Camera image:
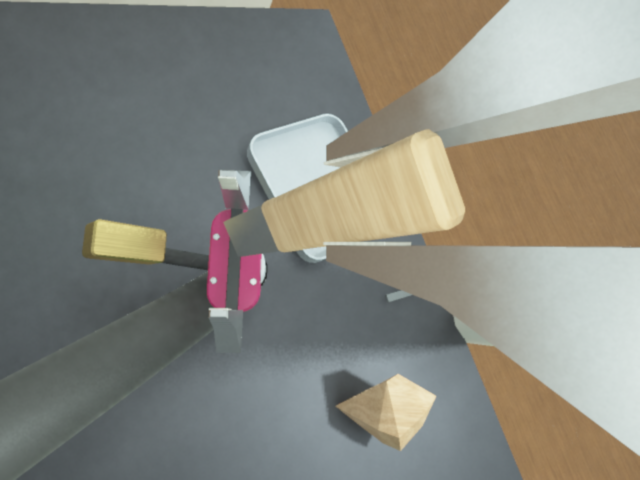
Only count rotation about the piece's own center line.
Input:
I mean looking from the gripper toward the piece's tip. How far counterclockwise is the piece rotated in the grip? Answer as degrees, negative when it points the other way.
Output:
22
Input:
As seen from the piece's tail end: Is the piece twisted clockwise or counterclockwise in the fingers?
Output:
counterclockwise
